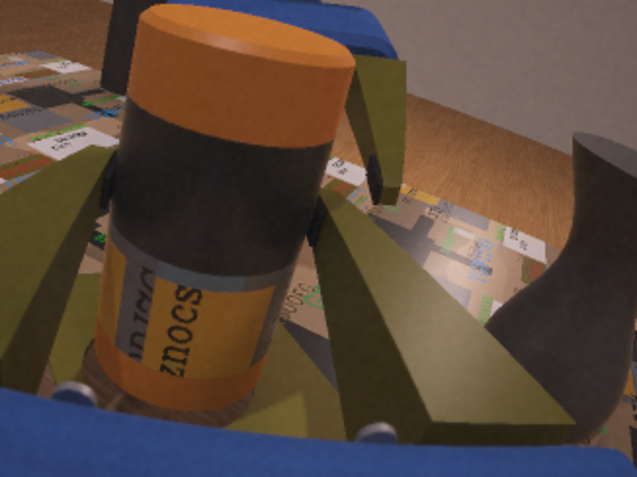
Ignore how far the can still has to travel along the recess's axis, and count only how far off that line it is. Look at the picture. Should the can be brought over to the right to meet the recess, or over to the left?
left

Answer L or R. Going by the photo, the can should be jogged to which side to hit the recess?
L
